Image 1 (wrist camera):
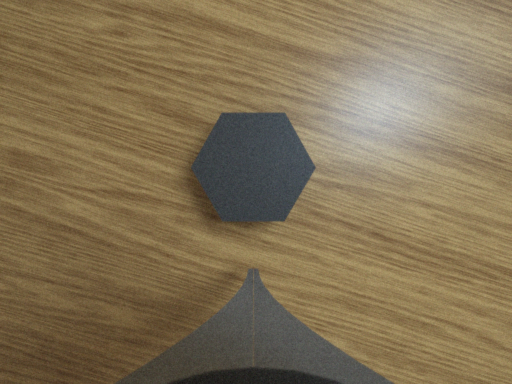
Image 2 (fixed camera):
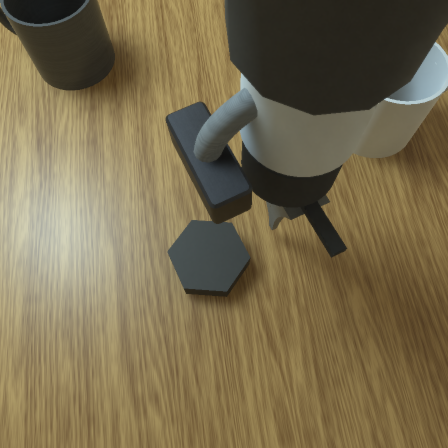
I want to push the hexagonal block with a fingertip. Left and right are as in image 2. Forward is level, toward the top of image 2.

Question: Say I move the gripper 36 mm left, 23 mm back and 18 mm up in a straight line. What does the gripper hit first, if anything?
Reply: Nothing
